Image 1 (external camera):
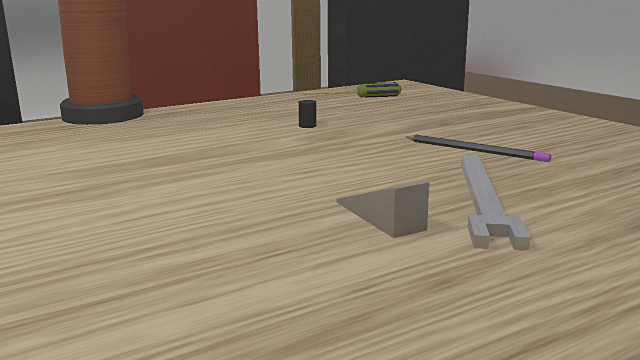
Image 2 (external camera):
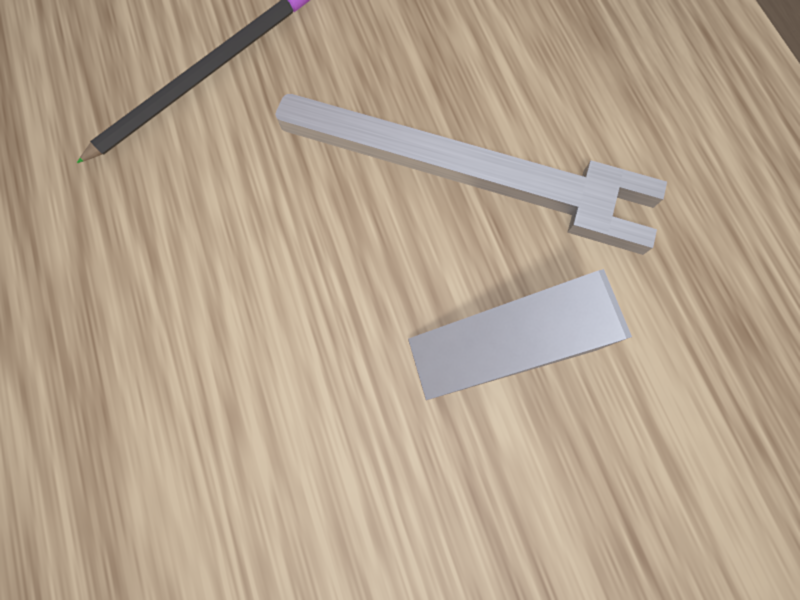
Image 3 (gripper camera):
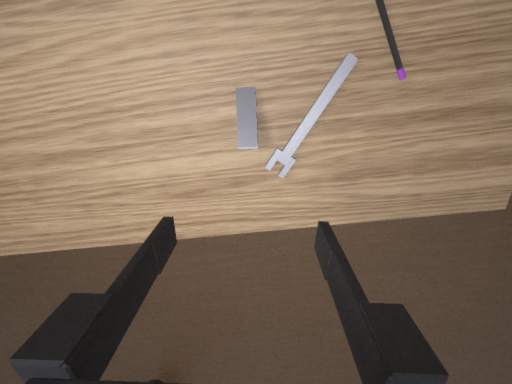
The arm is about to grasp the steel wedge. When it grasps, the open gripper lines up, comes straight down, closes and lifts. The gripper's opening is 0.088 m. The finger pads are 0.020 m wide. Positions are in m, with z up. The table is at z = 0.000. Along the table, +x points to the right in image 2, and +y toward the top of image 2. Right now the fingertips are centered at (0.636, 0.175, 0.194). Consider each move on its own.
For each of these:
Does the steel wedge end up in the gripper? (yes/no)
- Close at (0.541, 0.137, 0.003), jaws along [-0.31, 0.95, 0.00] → no
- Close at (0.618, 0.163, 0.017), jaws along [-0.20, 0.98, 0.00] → yes
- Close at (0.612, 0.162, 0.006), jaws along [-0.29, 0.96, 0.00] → yes
